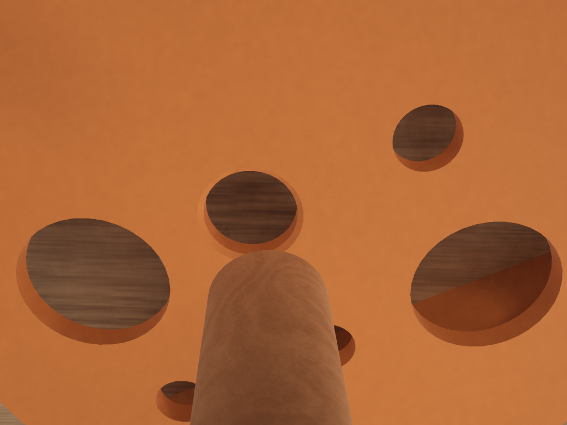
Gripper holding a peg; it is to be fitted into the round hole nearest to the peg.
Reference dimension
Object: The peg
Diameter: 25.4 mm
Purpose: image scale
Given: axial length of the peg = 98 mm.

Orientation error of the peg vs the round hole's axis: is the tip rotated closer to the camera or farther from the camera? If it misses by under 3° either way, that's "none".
none

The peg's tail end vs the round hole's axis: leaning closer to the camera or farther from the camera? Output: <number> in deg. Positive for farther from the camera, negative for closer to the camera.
-1

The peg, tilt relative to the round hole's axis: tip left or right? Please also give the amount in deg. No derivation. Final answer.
2° left

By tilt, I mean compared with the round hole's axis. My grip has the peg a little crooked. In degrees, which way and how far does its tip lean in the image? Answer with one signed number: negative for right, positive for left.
2°

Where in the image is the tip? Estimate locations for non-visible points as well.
(268, 302)

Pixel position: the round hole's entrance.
(250, 216)

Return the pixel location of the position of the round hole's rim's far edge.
(248, 257)

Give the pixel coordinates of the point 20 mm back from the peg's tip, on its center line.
(269, 366)

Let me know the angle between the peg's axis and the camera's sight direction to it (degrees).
35

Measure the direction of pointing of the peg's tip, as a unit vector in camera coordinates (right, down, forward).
[-0.04, -0.44, 0.90]

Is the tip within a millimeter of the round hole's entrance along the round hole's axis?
no

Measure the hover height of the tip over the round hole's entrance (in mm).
39.0

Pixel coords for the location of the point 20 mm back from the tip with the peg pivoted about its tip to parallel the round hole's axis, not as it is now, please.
(266, 368)

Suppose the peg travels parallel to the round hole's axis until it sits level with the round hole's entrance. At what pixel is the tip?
(270, 216)
